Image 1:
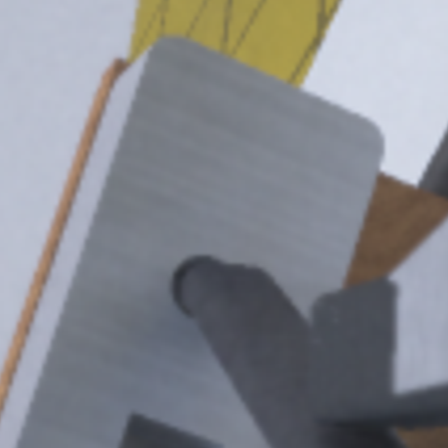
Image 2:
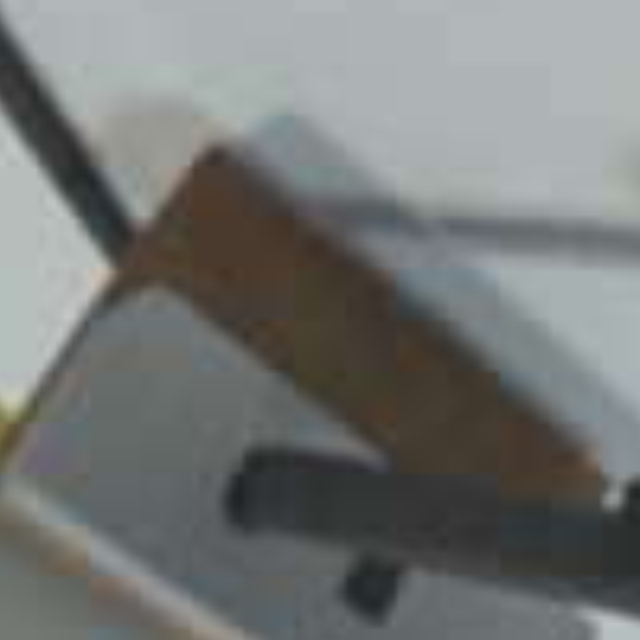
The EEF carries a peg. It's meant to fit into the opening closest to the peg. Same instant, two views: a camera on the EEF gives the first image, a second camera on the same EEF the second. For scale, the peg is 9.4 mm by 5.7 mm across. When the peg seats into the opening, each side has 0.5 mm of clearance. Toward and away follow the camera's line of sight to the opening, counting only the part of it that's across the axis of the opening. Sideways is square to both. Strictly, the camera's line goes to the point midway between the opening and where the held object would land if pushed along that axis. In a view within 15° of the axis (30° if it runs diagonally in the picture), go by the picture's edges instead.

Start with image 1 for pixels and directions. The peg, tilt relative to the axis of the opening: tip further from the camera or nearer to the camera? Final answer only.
further

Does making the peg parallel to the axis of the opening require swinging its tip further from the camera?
no

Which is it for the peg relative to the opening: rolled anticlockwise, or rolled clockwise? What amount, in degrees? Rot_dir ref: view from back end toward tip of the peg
anticlockwise, 16.6°

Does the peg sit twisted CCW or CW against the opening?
It sits twisted 16.6° CCW.

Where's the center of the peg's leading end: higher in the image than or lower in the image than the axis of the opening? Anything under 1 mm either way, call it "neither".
neither

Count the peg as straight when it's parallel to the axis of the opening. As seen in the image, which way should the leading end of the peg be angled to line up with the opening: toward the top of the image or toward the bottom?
bottom

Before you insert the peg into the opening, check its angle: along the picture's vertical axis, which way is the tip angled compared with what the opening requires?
Up

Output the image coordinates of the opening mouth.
(221, 294)

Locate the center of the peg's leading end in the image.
(228, 290)

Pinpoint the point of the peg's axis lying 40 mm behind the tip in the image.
(311, 409)

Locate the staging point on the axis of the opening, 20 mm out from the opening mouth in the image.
(285, 263)

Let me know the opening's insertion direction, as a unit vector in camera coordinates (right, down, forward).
[-0.39, 0.02, 0.92]

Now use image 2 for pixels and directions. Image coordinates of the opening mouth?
(258, 488)

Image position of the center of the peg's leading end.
(266, 486)

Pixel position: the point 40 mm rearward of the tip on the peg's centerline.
(572, 551)

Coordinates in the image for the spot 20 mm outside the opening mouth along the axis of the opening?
(342, 474)

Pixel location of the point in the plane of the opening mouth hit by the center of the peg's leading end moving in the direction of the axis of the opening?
(257, 487)

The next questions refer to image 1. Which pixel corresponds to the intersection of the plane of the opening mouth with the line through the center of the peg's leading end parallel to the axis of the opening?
(221, 293)
